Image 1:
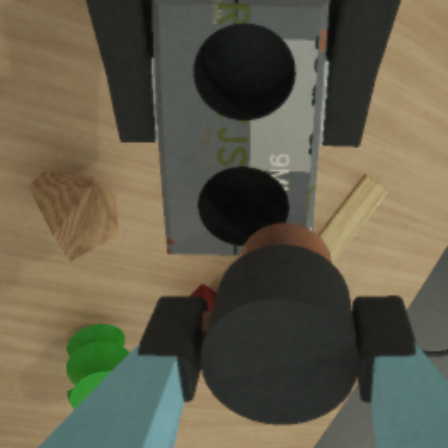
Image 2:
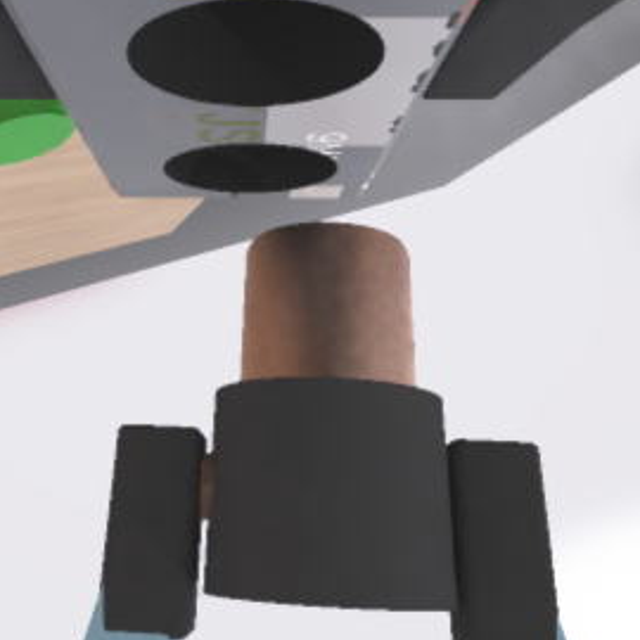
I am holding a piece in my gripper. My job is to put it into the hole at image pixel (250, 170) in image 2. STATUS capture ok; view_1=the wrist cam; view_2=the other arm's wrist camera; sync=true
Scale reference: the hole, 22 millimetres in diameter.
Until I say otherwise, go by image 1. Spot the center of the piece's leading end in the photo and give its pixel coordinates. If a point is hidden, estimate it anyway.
(285, 263)
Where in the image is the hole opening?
(243, 207)
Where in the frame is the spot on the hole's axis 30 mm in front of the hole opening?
(235, 284)
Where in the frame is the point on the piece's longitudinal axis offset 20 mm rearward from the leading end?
(283, 306)
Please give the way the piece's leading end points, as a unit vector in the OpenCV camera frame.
[0.00, -0.41, 0.91]
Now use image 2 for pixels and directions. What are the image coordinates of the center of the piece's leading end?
(326, 250)
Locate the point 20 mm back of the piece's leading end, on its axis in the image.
(327, 405)
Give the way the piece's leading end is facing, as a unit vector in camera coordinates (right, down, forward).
[0.05, -0.88, 0.47]
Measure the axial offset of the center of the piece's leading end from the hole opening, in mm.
8
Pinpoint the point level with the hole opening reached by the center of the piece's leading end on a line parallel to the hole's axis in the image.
(324, 191)
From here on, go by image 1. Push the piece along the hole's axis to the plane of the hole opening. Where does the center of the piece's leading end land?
(285, 244)
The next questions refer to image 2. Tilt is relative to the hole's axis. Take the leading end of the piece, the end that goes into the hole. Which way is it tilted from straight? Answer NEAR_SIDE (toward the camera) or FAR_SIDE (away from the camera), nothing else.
FAR_SIDE
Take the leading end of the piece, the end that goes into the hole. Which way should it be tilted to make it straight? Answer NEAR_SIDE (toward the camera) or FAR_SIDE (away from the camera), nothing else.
NEAR_SIDE
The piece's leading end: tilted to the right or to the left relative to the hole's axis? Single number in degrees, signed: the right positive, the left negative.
2
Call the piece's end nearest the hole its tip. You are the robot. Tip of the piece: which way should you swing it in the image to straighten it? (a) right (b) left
b
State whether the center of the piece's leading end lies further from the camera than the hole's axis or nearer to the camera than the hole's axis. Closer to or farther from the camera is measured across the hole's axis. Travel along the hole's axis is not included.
Further
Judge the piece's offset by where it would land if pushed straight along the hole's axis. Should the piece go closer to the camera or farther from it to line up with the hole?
Closer
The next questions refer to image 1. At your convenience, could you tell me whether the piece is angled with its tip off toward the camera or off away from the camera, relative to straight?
Away
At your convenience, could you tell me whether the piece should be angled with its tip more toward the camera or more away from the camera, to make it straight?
Toward
